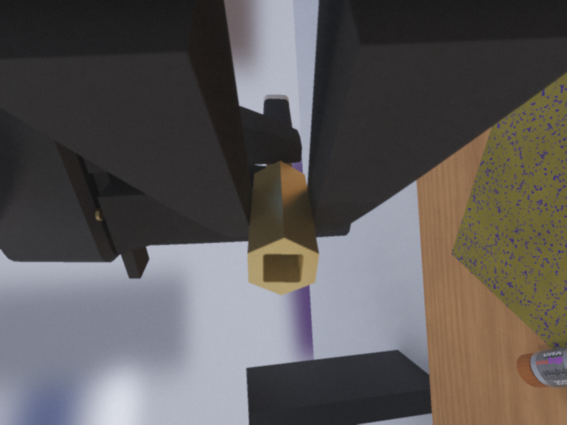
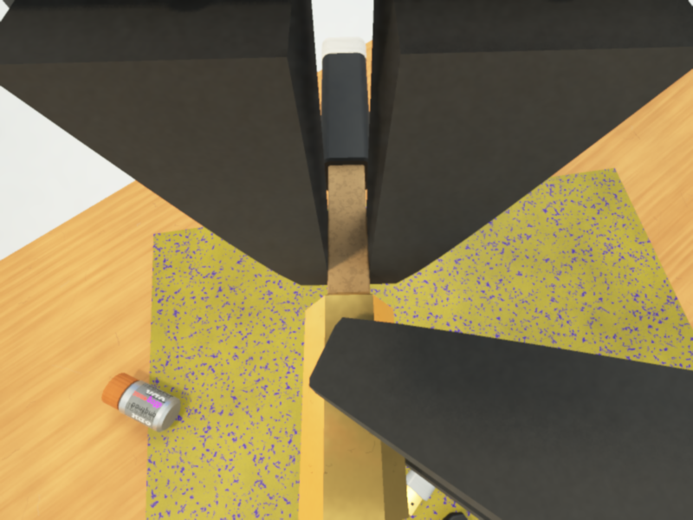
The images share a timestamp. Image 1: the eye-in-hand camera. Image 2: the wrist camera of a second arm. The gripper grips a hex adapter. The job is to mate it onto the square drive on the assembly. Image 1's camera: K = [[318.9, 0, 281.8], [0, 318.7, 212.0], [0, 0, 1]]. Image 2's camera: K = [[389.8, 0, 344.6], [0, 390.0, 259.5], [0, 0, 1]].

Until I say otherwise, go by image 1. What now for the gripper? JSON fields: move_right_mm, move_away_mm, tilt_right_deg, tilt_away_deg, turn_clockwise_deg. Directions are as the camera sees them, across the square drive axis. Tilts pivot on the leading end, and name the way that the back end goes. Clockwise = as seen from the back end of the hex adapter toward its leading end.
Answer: {"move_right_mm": 0.0, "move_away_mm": 0.0, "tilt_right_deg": 0, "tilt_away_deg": 0, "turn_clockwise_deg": 0}
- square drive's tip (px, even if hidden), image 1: [279, 183]
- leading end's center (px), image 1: [279, 186]
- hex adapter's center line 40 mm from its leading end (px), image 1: [282, 268]
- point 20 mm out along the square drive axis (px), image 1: [280, 216]
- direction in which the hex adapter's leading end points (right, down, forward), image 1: [-0.03, -0.58, 0.81]
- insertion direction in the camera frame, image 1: [-0.03, -0.58, 0.81]
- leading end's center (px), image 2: [349, 308]
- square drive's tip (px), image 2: [349, 300]
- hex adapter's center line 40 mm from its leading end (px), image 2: [353, 517]
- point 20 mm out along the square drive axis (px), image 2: [351, 390]
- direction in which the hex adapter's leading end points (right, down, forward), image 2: [-0.02, -0.88, 0.47]
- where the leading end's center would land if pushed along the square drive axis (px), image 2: [349, 300]
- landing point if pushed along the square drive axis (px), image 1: [279, 183]
